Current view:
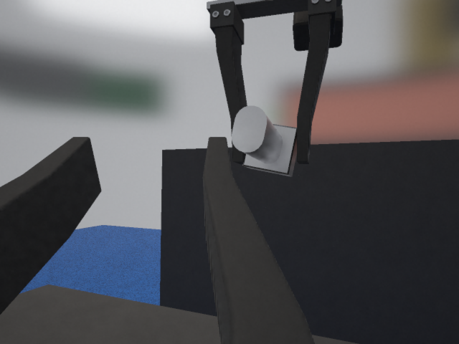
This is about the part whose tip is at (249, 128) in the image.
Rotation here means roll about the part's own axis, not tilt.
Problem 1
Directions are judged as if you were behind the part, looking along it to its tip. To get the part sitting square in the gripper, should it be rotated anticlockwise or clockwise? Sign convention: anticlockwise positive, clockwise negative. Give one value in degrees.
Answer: -11

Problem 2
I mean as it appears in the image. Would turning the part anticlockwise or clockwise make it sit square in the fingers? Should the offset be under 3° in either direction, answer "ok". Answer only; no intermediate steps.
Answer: anticlockwise
